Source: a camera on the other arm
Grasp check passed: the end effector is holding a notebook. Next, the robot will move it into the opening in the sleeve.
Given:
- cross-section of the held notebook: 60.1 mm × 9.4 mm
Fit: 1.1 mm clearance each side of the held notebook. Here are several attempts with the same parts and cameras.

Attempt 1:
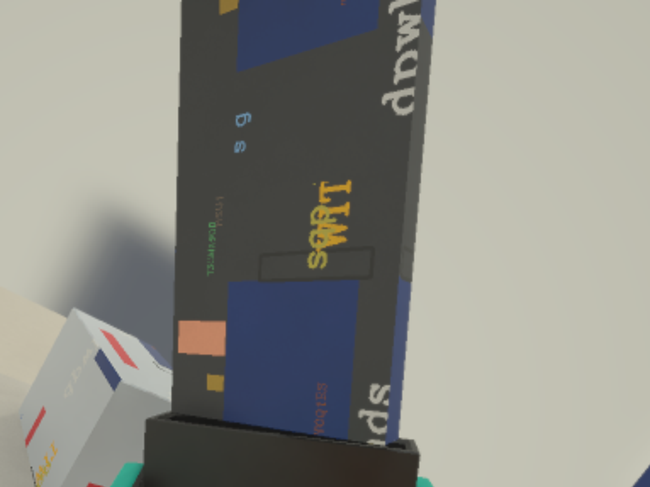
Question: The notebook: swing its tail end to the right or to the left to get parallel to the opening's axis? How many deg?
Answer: right, 2 degrees
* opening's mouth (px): (279, 428)
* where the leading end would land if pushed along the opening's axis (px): (272, 429)

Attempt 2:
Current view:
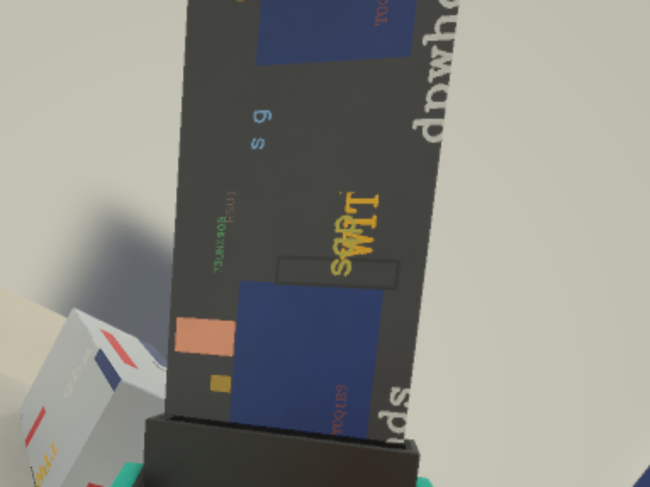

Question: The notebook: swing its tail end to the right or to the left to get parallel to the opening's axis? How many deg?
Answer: 0 degrees
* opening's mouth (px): (279, 428)
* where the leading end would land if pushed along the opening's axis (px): (279, 428)

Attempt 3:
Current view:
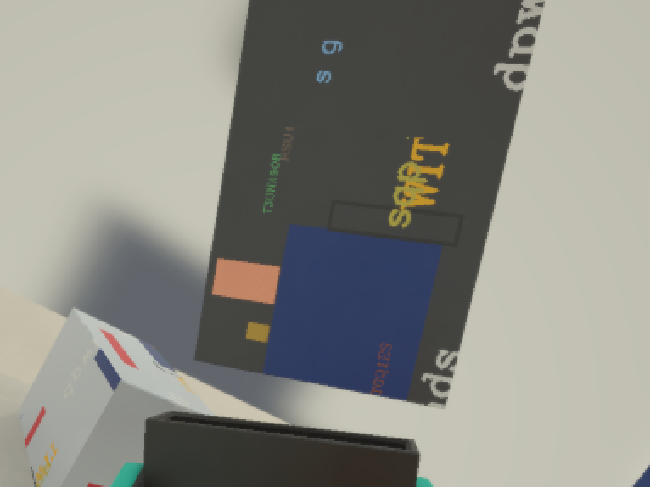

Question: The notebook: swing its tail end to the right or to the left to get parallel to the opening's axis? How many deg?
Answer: left, 5 degrees
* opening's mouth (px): (279, 428)
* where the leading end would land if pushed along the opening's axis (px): (309, 433)

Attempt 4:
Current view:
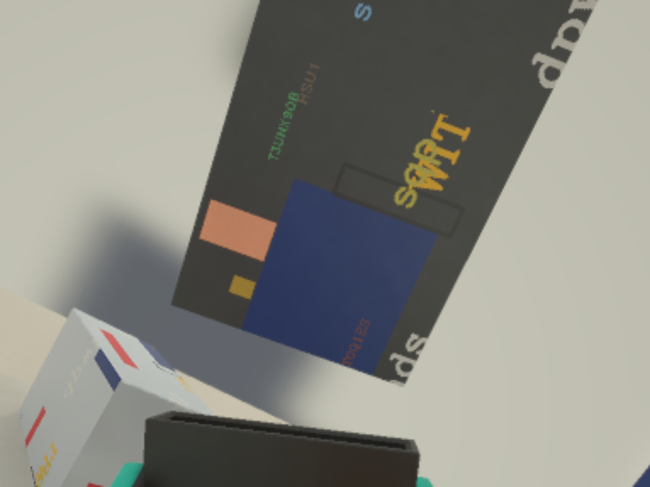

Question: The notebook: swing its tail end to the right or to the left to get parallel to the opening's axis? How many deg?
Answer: left, 16 degrees
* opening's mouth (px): (279, 428)
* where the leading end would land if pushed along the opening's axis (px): (280, 428)

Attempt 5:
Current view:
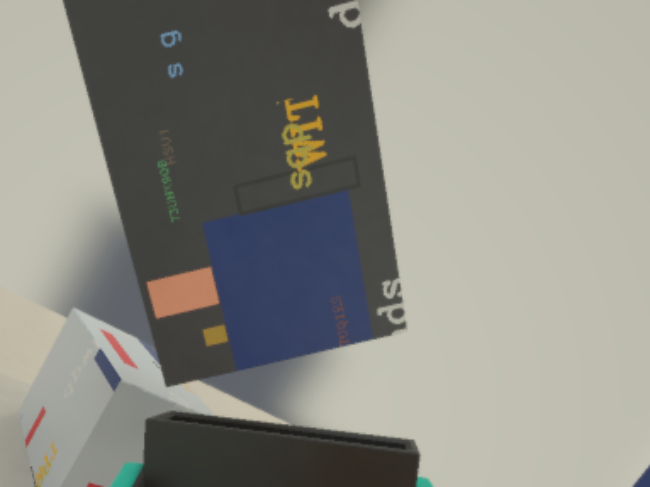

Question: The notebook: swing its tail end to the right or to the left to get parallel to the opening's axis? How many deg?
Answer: right, 17 degrees
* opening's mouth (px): (279, 428)
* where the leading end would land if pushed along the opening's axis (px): (277, 428)

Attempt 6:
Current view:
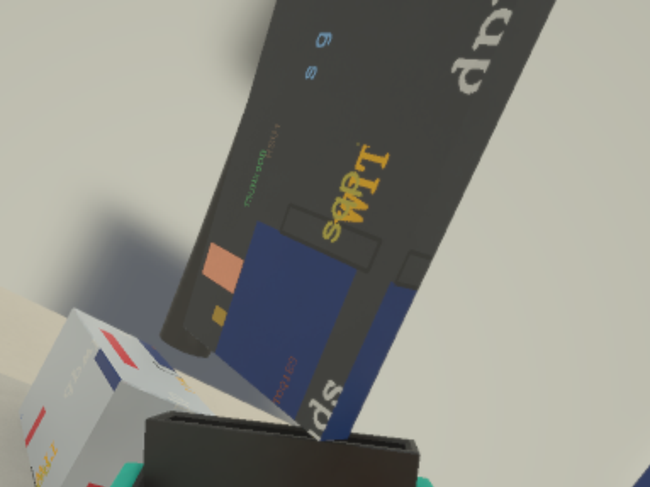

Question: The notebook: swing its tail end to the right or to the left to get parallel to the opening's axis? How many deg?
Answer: left, 15 degrees
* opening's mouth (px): (279, 428)
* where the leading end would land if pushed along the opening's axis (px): (250, 425)

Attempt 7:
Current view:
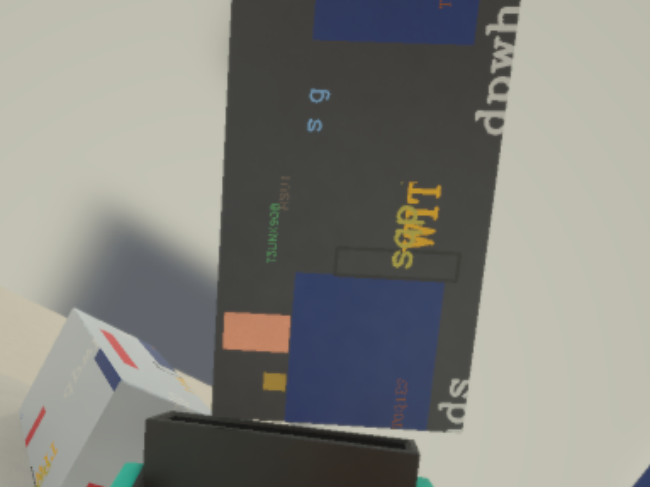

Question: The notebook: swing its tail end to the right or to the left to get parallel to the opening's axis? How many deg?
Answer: right, 1 degree
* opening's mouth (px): (279, 428)
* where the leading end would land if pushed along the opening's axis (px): (331, 434)

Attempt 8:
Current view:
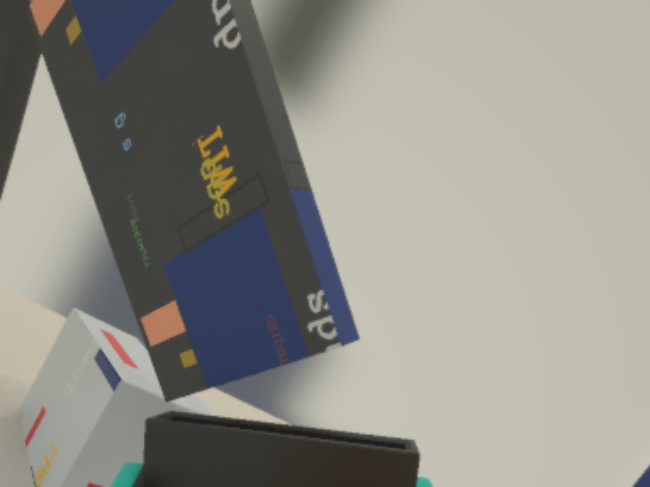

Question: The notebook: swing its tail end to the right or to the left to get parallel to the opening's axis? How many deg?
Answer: right, 23 degrees
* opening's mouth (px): (279, 428)
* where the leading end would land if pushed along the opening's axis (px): (246, 423)
